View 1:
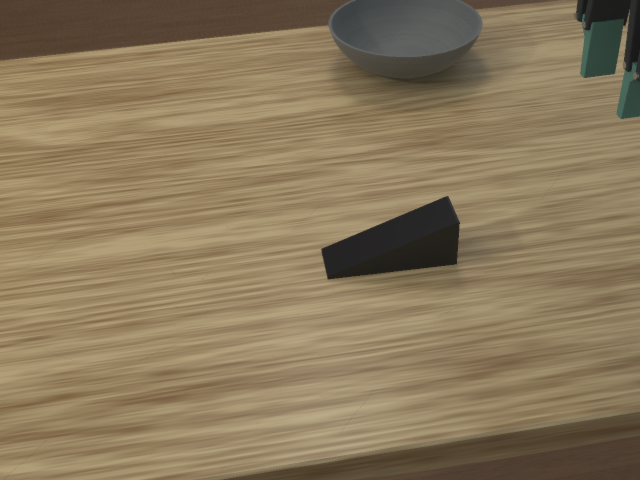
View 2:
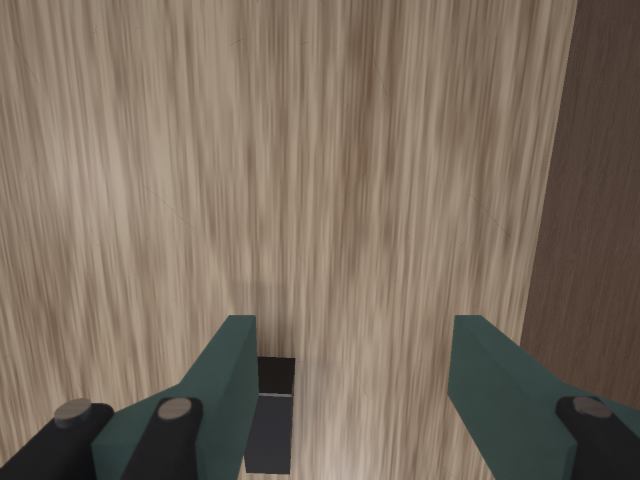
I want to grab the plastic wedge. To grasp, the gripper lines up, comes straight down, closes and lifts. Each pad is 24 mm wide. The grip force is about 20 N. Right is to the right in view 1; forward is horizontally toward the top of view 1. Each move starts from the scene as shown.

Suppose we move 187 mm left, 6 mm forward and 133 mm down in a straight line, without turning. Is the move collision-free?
Yes.

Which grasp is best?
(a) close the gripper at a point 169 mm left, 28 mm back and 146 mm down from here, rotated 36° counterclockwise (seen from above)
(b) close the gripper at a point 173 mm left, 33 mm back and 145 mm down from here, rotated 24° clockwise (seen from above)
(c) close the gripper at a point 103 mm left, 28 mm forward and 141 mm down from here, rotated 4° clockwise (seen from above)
(c)

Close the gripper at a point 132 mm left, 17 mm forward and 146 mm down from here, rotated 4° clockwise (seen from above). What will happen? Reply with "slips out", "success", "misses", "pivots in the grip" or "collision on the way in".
success

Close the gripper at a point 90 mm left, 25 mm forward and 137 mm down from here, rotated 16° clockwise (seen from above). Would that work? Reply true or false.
false

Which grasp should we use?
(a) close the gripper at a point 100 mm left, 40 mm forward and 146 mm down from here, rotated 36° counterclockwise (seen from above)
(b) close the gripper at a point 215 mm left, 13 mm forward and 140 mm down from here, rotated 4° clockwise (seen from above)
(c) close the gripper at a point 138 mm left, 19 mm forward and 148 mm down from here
(c)

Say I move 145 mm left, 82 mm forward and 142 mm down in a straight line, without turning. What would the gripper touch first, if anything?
The plastic wedge

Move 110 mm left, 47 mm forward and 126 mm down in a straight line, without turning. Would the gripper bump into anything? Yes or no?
Yes

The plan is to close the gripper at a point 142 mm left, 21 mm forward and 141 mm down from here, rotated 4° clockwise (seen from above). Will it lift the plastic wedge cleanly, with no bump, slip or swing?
Yes

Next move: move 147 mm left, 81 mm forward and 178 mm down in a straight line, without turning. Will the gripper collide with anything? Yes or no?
Yes

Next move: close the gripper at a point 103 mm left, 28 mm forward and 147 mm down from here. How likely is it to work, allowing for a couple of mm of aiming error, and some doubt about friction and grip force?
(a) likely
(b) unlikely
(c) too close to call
a

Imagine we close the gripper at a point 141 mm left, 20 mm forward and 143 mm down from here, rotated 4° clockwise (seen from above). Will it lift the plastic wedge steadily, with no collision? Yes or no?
Yes
